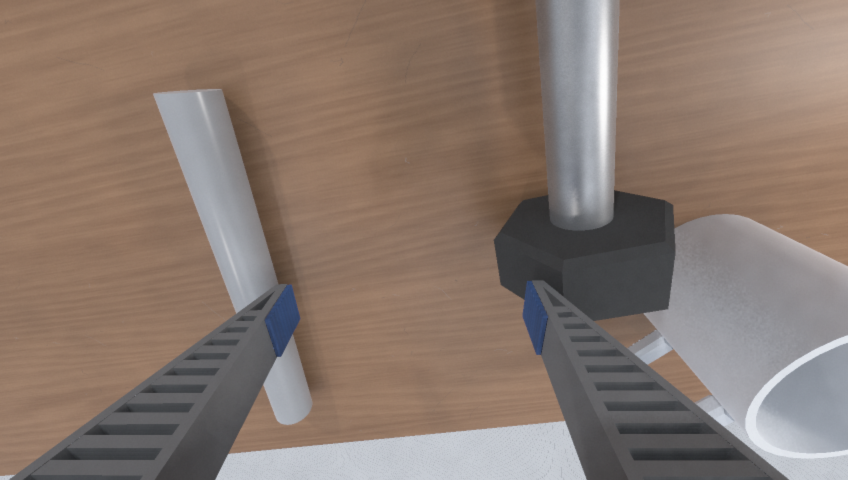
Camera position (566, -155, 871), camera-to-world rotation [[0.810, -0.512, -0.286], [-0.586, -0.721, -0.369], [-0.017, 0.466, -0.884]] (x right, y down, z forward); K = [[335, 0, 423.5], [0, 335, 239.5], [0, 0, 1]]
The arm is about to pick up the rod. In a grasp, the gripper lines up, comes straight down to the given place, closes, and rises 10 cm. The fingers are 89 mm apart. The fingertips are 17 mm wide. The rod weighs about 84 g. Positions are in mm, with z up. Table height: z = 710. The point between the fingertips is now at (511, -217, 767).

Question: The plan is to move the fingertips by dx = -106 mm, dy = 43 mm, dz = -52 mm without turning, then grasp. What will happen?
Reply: It's held firmly, and lifts cleanly.
